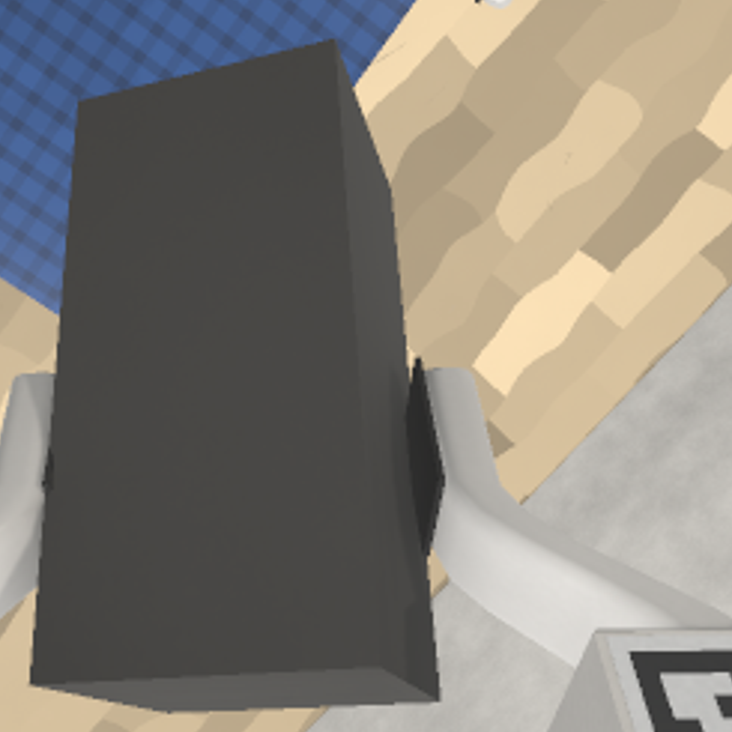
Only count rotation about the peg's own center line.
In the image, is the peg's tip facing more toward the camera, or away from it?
away
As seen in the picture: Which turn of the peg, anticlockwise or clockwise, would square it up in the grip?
clockwise
